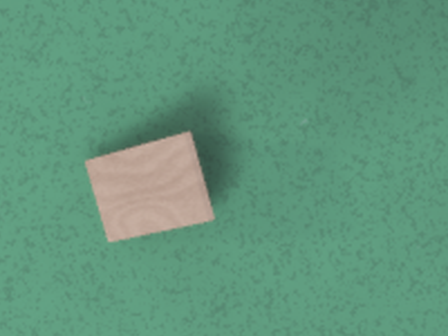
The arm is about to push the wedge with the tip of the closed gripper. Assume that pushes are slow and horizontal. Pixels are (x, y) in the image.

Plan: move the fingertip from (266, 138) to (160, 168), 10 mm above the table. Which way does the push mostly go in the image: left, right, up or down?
left

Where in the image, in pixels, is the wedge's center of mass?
(161, 184)

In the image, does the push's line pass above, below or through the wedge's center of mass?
Above it

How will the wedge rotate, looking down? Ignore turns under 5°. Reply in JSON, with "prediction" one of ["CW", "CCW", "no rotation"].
{"prediction": "CCW"}
